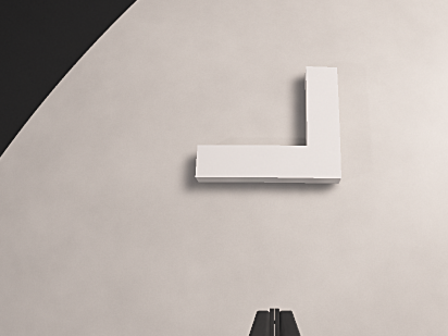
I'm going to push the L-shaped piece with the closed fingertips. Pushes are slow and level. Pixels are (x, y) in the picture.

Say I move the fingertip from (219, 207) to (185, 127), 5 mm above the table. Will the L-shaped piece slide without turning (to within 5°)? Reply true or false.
false
